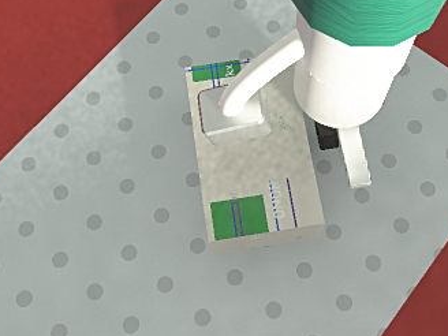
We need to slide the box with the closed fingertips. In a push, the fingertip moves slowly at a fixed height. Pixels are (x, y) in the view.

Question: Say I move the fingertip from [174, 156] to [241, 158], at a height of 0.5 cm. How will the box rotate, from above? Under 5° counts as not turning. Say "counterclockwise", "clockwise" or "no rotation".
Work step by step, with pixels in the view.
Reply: In the view, it goes mostly right.
The center of mass is at [251, 151]. Projected to the push's height, it's at [251, 159].
The push's line passes through the center of mass.
Pushing right, through the center of mass, slides it with almost no turn.
Answer: no rotation
